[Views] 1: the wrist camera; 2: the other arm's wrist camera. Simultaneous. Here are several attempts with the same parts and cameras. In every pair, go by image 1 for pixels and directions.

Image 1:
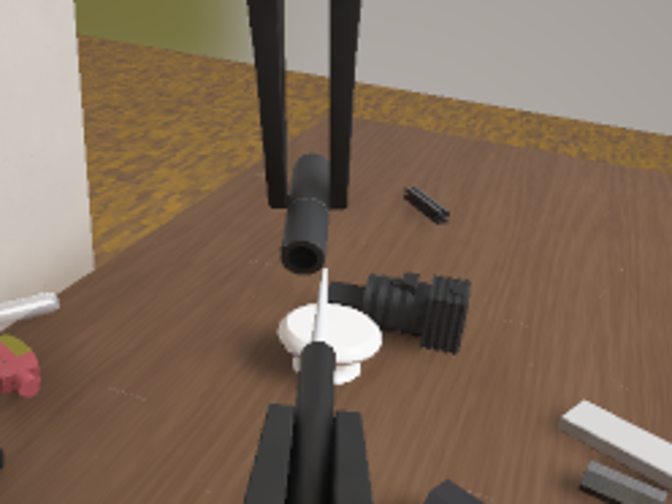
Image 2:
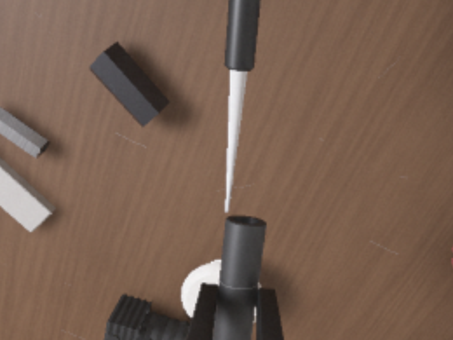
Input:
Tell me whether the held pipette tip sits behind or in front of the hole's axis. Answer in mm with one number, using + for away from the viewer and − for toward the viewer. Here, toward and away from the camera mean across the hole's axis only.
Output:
+2.1
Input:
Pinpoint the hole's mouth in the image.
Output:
(302, 258)
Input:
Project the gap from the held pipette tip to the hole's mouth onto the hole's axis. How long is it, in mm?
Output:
1.8 mm

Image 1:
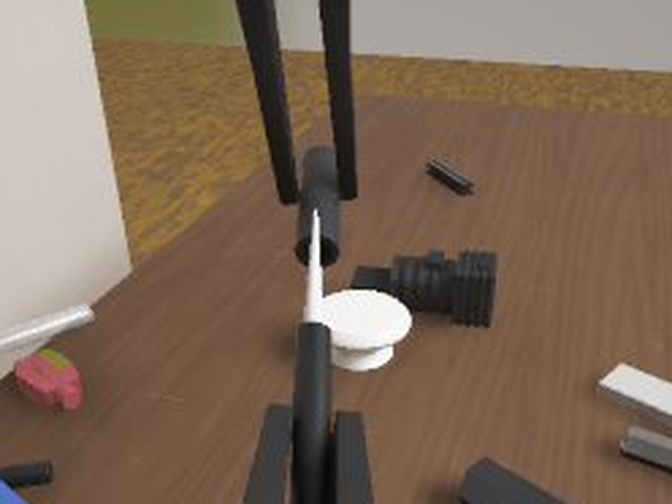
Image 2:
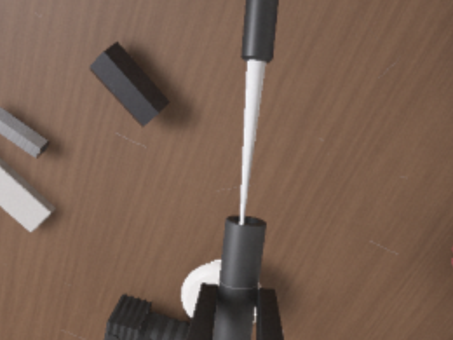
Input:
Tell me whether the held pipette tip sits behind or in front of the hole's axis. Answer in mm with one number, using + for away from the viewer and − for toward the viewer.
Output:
-19.1
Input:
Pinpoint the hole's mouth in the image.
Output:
(317, 252)
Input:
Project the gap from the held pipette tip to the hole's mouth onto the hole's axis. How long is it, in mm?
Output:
3.0 mm

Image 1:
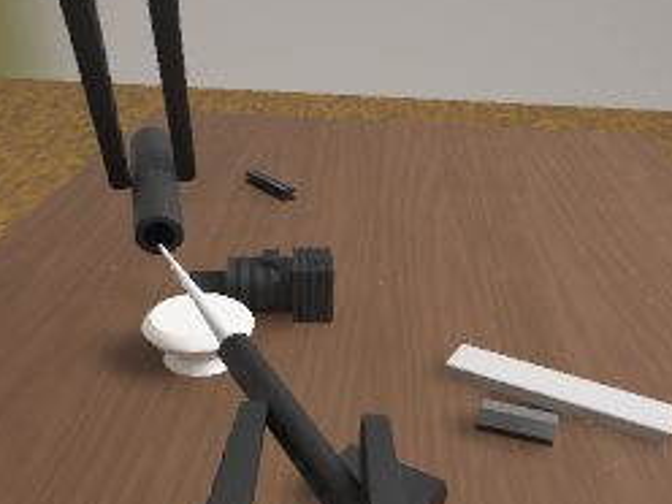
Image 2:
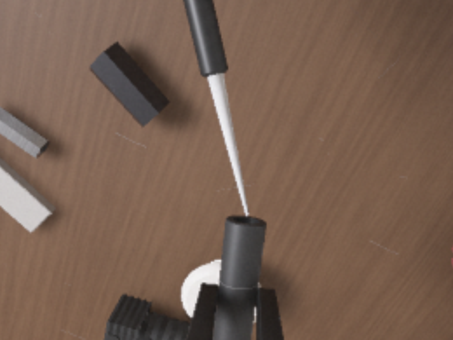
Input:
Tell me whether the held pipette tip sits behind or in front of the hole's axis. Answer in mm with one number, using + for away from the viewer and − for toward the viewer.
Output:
+2.7
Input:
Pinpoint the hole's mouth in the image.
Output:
(159, 235)
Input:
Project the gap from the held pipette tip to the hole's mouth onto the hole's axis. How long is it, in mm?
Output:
1.5 mm

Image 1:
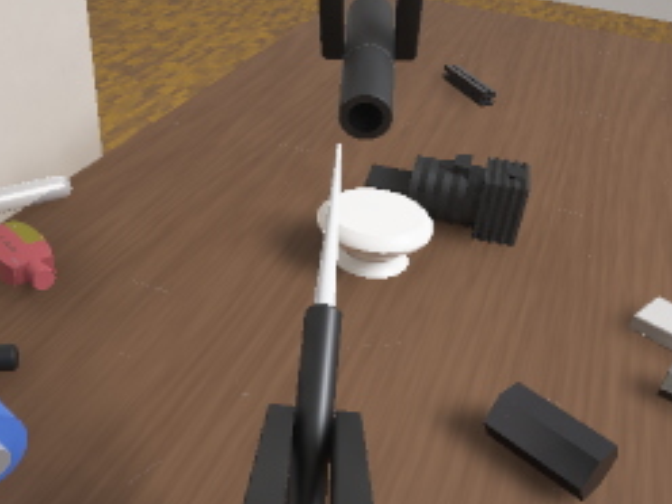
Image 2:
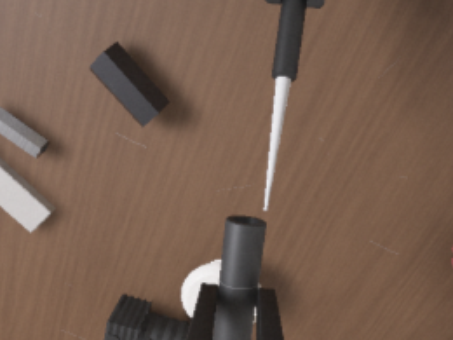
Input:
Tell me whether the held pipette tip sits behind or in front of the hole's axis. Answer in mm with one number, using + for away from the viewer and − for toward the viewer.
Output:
+7.2
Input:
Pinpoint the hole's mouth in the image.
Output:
(365, 117)
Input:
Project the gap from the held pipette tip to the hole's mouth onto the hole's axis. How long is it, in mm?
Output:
3.1 mm
